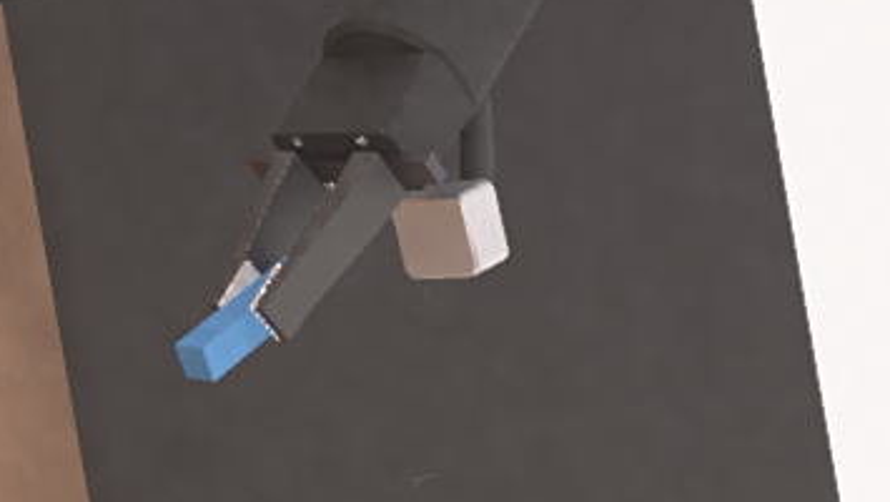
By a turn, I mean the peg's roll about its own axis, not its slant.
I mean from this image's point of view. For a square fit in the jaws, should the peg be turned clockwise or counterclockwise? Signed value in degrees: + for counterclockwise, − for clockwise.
1
